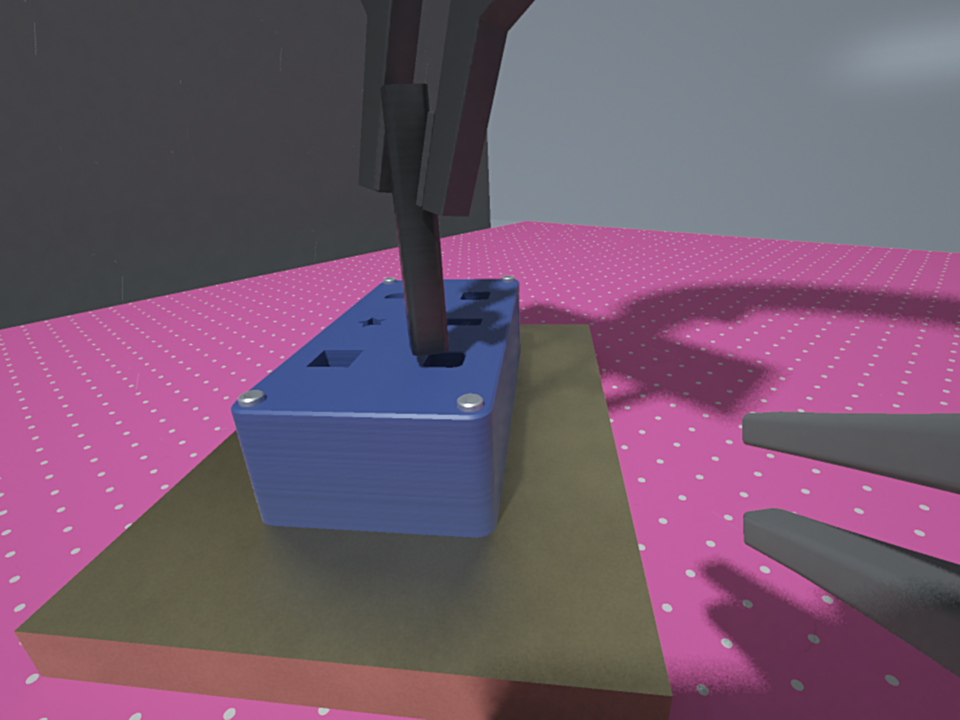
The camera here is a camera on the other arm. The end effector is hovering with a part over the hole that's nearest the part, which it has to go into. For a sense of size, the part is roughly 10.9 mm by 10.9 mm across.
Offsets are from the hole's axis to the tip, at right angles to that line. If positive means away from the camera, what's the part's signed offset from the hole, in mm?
-2.4 mm
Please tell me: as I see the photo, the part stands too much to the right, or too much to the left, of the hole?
Too much to the left
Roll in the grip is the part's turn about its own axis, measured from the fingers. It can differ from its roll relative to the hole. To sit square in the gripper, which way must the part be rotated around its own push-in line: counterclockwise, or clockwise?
It must be rotated counterclockwise, by 31 degrees.
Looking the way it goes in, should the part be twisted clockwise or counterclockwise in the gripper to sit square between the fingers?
It should be twisted counterclockwise in the gripper.
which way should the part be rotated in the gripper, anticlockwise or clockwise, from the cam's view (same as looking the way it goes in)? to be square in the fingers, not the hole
anticlockwise
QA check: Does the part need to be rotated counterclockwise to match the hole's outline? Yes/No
No
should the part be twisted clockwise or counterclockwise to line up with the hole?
clockwise
